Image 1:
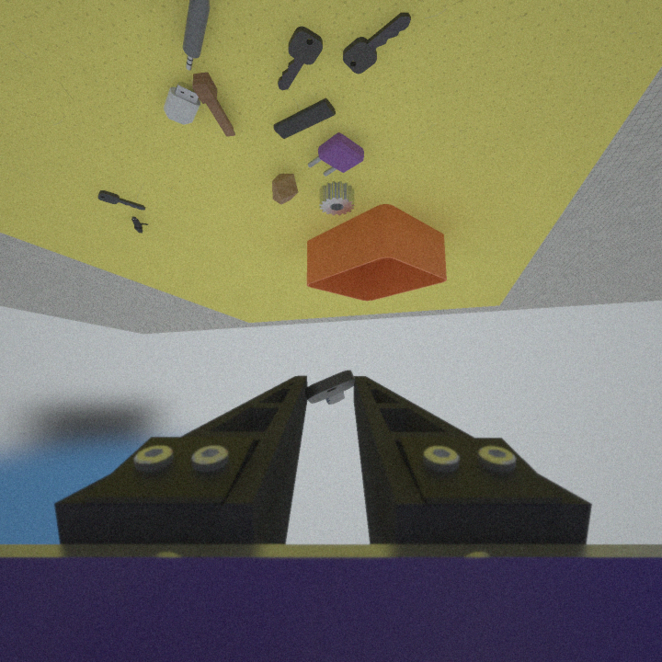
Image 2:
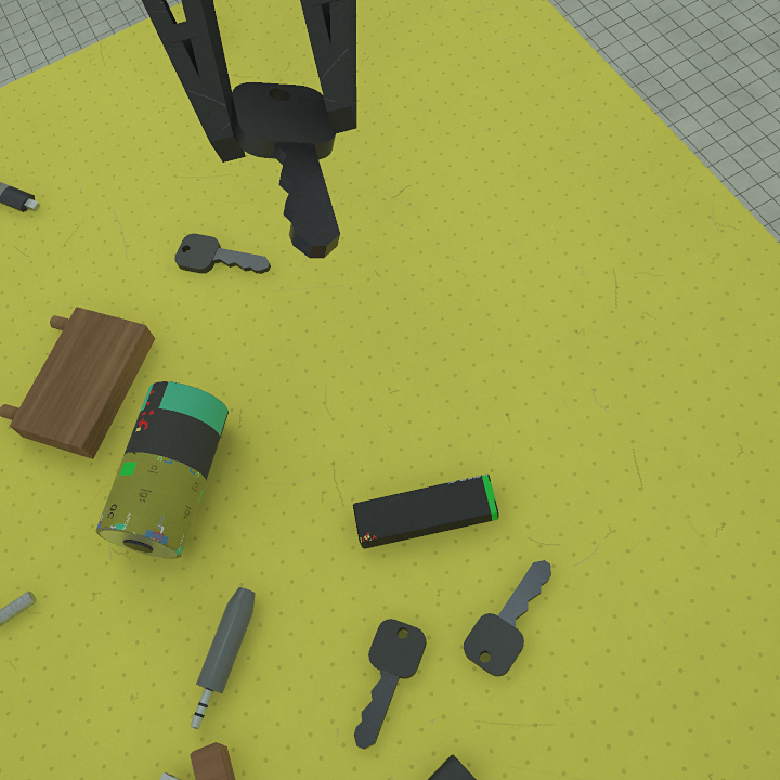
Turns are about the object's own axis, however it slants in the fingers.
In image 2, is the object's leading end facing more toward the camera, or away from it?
toward
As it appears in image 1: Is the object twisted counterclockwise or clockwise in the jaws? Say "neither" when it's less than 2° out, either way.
counterclockwise
